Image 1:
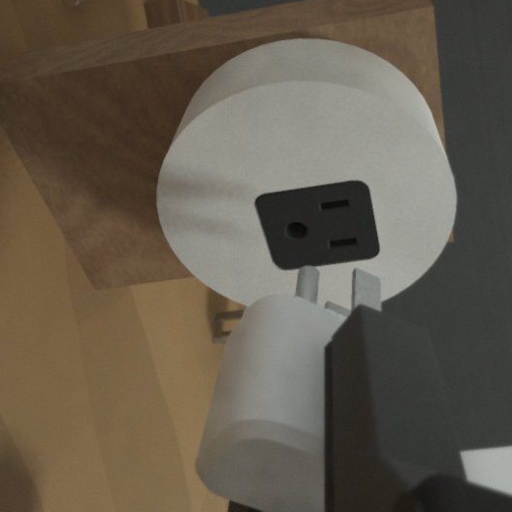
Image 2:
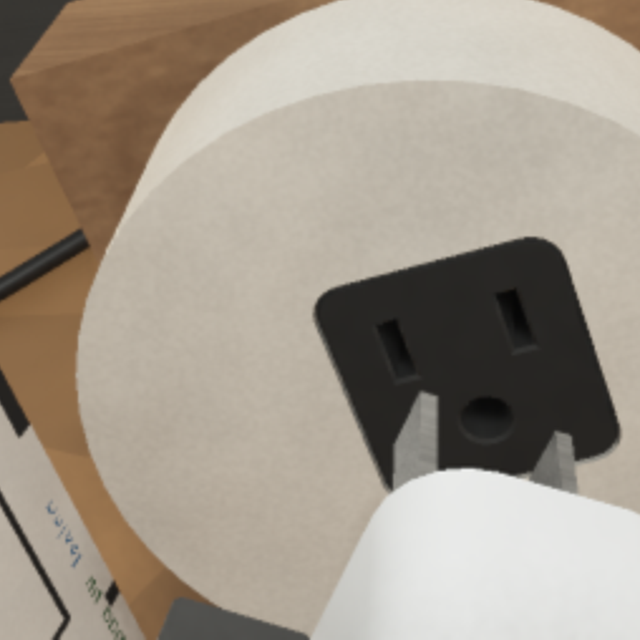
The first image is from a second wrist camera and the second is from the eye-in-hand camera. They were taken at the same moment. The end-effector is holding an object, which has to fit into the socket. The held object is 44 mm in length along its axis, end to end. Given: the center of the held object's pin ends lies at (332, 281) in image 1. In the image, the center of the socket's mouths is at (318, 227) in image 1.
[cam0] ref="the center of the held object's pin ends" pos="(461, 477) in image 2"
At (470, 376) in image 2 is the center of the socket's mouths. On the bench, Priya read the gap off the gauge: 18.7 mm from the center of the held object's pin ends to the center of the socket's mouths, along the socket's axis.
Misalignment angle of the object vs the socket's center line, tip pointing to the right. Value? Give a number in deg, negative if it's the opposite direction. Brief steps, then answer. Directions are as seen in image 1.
Tip at (332, 281)
30 mm back along its center line: (322, 409)
If it were straight, that would be at (334, 407)
The difference has a component of 11.6 px to the left
At about 5.6 px/mm, that's 11.6 / 5.6 = 2.1 mm
Its back end leans asin(2.1 / 30) = 4° that way, so its tip points to the right
=> 4

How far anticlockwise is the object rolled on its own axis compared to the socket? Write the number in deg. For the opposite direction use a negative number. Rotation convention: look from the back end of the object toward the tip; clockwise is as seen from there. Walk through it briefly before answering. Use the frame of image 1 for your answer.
Across its tip, its midline runs from (300, 267) to (363, 295)
Matched to the socket, that would run from (296, 284) to (368, 278)
So it's rolled about 39° clockwise
=> -39

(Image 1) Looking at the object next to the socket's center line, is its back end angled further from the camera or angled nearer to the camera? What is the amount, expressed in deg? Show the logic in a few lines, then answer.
If it were straight, the object would be seen about 46° from end-on
It's seen about 48° from end-on
Its back end leans 48 - 46 = 2° further from the camera, so its tip points nearer to the camera
=> further, 2 degrees

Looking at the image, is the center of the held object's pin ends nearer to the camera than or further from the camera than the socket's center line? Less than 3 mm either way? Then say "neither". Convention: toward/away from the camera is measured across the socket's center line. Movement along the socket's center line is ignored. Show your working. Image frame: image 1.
Image 1: tip at (332, 281), socket at (318, 227)
Image 2: tip at (461, 477), socket at (470, 376)
Let g be the gap along the axis, d the offset away from image 1's camera, and s the offset to the right in image 1
s ≈ 3.2 mm
In image 1 it looks 11.9 mm out along the axis: 0.66 g + 0.75 d - 0.01 s = 11.9
In image 2 it looks -0.8 mm across the axis (right is positive): 0.99 d - 0.12 s = -0.8
Solving: g = 18.6 mm, d = -0.4 mm
=> neither
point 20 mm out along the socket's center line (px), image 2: (469, 514)
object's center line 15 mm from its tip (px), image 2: (464, 616)
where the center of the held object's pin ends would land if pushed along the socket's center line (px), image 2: (462, 351)
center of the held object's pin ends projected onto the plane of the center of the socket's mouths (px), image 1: (331, 226)
